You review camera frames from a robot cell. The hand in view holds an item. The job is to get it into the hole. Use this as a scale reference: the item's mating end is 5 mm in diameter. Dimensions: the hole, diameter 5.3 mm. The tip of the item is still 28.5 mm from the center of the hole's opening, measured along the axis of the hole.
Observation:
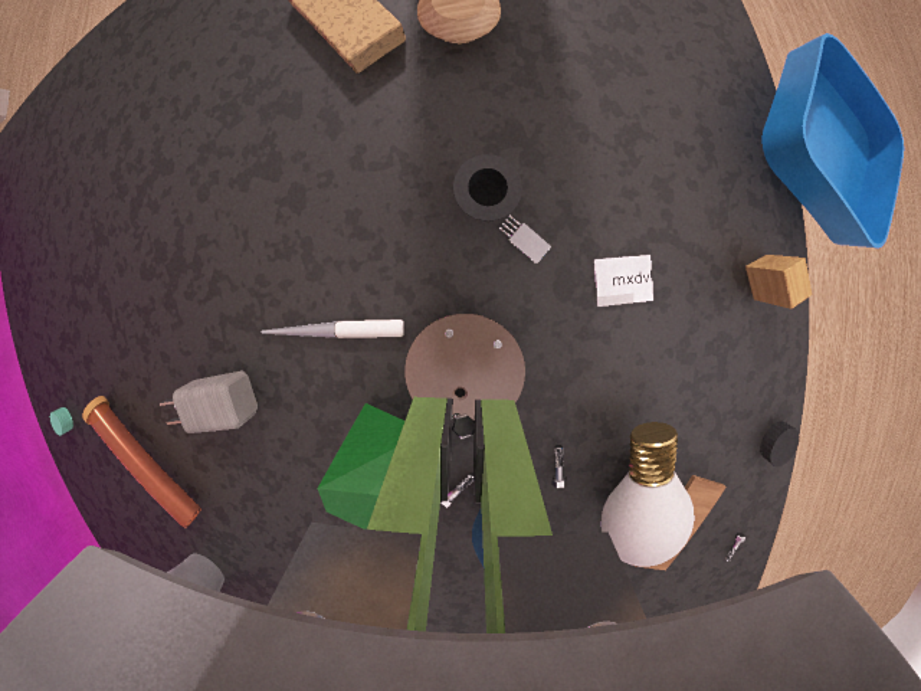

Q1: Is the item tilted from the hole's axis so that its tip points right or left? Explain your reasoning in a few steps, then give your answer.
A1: Tip at (456, 418)
20 mm back along its center line: (462, 424)
If it were straight, that would be at (455, 441)
The difference has a component of 6.1 px right
At about 2.71 px/mm, that's 6.1 / 2.71 = 2.3 mm
Its back end leans asin(2.3 / 20) = 7° that way, so its tip points left
Answer: Left
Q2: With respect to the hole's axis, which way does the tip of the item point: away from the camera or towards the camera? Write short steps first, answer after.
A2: Tip at (456, 418)
20 mm back along its center line: (462, 424)
If it were straight, that would be at (455, 441)
The difference has a component of 15.4 px towards the camera
At about 2.4 px/mm, that's 15.4 / 2.4 = 6.4 mm
Its back end leans asin(6.4 / 20) = 19° that way, so its tip points away from the camera
Answer: Away
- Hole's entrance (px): (460, 393)
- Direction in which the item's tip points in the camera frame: [-0.11, 0.08, 0.99]
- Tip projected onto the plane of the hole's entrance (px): (458, 394)
